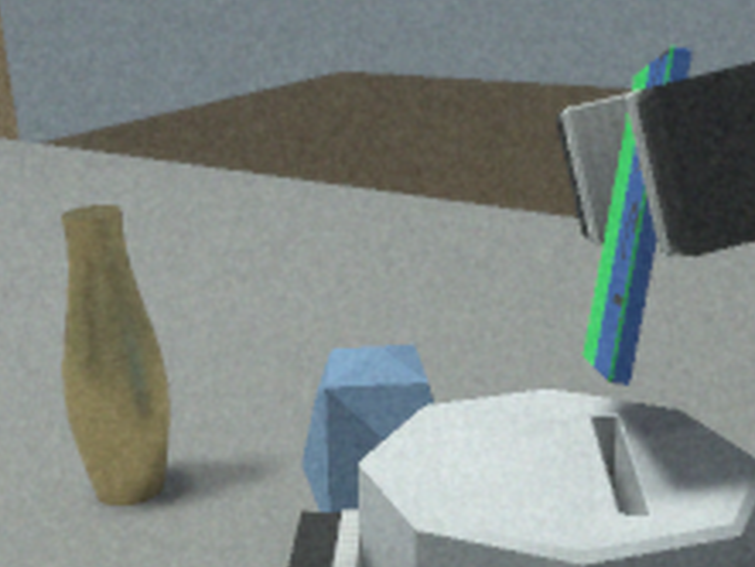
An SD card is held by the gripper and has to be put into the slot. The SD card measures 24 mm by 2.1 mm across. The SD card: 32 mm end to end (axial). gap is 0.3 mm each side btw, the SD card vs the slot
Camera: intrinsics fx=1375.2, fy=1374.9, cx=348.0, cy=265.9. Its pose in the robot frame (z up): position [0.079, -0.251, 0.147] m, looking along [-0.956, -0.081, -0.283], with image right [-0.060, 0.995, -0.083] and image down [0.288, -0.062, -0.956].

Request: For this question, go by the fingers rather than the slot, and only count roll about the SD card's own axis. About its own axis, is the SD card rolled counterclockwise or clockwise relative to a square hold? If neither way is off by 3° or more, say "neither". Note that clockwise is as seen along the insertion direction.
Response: clockwise

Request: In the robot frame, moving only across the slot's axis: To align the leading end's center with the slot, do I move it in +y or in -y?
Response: +y

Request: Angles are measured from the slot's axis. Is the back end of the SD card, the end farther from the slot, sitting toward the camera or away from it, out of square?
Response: Away from it

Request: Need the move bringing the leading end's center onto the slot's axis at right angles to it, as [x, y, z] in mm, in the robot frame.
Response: [4.3, 1.3, 0.0]

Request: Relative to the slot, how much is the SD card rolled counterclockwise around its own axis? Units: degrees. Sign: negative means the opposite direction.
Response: -2

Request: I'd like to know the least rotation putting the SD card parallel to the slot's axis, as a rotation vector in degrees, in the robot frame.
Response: [10, 14, -1]

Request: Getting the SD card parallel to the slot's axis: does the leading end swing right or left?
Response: right

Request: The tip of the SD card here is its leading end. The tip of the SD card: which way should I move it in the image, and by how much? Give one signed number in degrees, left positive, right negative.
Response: -8°

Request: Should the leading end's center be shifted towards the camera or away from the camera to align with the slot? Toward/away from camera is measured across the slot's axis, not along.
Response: towards

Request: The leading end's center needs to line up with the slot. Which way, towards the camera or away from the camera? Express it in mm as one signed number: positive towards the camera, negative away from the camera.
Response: +4

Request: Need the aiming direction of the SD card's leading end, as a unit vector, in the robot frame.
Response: [0.25, -0.24, -0.94]
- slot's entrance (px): [618, 459]
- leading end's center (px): [603, 371]
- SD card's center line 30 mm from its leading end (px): [657, 82]
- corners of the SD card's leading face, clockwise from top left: [582, 357], [600, 361], [629, 386], [607, 382]
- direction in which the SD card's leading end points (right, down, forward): [-0.18, 0.98, 0.04]
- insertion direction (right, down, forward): [0.01, 0.96, 0.27]
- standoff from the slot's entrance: 8 mm
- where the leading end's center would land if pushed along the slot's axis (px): [600, 442]
